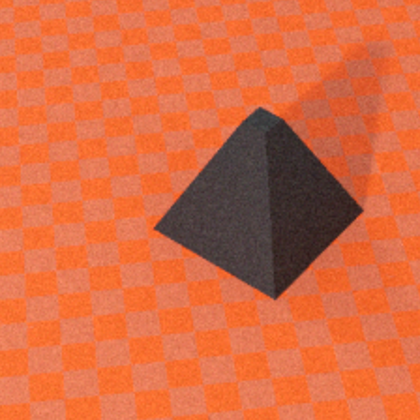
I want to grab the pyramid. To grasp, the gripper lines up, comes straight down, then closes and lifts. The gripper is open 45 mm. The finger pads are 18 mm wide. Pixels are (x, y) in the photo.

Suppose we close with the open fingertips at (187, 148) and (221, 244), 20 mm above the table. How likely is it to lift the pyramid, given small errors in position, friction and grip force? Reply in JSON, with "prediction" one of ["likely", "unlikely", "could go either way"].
{"prediction": "unlikely"}
